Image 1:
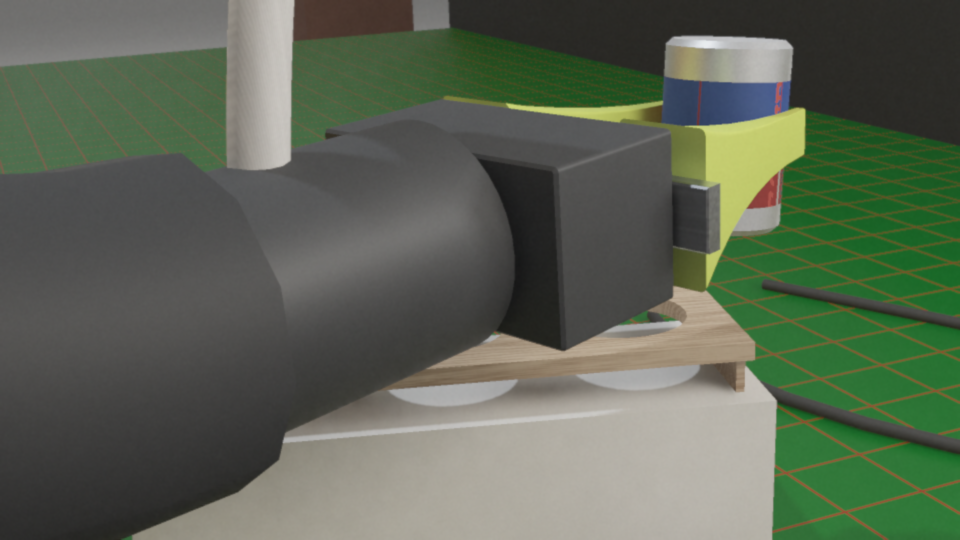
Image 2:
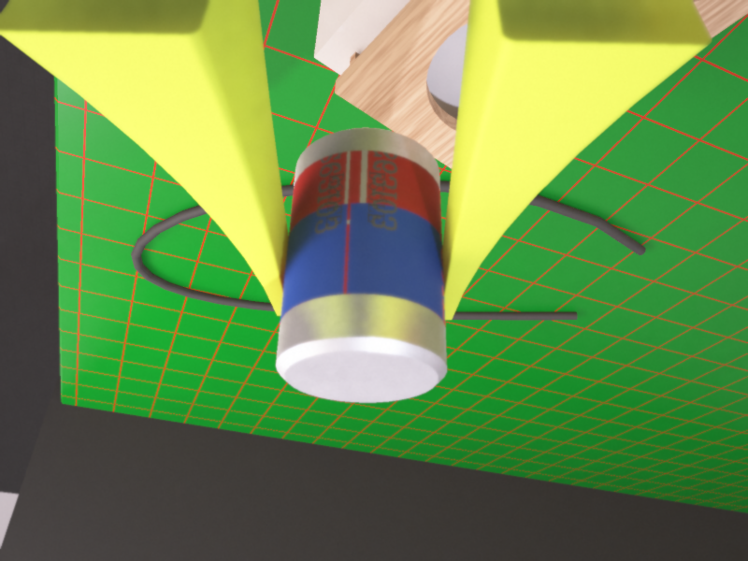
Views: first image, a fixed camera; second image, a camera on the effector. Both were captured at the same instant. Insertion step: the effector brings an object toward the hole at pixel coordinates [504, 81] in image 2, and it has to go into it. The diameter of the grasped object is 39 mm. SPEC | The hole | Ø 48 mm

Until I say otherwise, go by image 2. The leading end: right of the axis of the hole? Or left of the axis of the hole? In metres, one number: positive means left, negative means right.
0.0404
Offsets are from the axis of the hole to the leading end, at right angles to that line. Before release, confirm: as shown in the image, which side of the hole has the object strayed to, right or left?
Left
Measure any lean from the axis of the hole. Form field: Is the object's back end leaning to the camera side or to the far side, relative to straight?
The back end leans 5.5° to the far side.
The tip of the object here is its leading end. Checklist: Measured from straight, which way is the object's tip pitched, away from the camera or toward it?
The tip is pitched 5.5° toward the camera.
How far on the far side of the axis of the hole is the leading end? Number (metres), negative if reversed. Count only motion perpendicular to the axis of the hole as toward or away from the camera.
-0.0052
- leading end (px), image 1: (716, 225)
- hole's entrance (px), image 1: (618, 314)
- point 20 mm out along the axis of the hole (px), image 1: (618, 260)
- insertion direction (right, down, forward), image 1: [0.04, 0.95, 0.30]
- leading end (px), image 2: (367, 172)
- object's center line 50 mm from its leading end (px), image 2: (362, 341)
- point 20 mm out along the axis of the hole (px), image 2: (510, 126)
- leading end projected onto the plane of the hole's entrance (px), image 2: (372, 78)
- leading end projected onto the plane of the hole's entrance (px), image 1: (714, 339)
